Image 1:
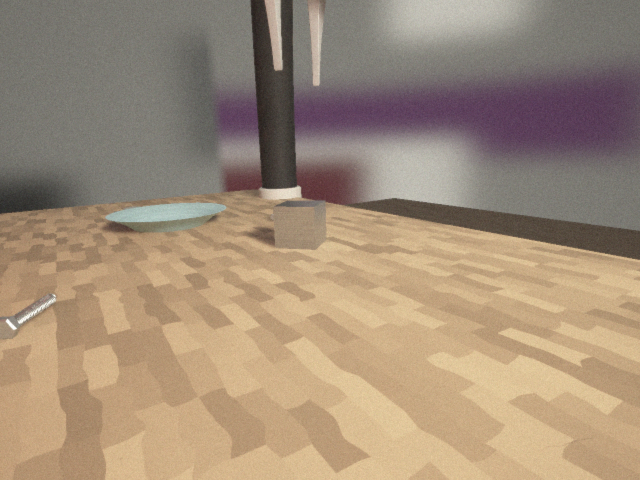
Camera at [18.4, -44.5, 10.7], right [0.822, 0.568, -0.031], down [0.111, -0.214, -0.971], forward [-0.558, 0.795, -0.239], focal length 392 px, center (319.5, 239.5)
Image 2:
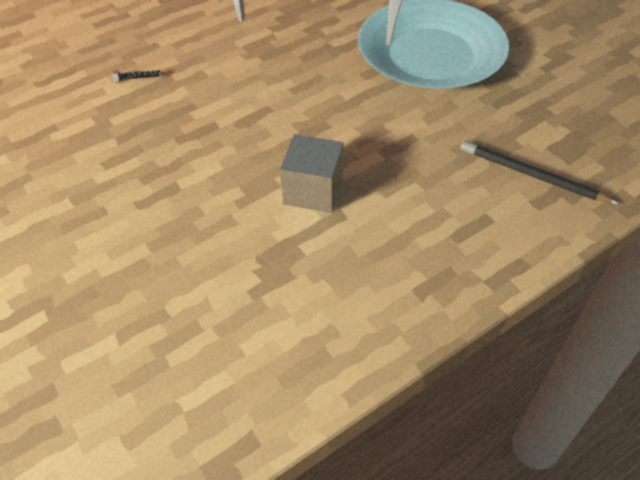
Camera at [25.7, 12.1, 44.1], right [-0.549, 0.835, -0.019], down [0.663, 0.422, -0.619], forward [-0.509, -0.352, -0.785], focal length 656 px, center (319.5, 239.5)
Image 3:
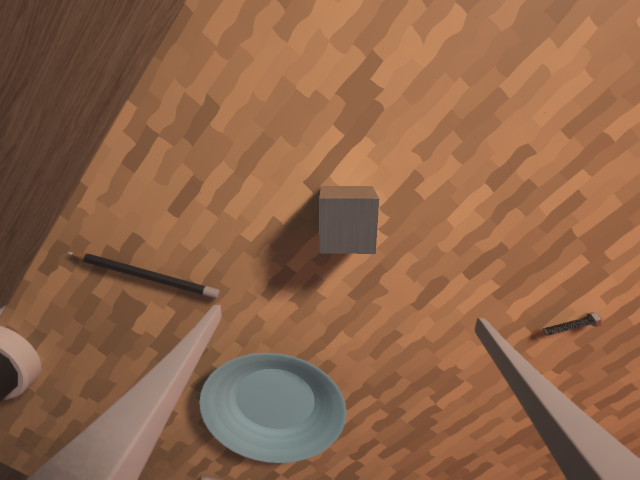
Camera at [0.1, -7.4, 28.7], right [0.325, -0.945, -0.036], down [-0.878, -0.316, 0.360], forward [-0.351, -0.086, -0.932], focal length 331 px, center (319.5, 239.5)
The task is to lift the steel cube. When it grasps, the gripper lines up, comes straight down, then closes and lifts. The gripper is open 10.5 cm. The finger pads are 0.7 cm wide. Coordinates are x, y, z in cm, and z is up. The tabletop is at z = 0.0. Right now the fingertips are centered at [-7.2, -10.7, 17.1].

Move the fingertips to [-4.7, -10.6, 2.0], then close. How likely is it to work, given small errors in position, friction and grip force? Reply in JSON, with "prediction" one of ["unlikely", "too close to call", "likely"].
{"prediction": "unlikely"}

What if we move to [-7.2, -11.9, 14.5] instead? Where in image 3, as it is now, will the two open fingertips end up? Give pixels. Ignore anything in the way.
[262, 289] and [478, 300]

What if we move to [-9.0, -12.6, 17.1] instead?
[255, 357] and [496, 370]

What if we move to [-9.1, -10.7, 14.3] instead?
[229, 311] and [435, 321]

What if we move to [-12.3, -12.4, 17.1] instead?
[232, 408] and [455, 421]
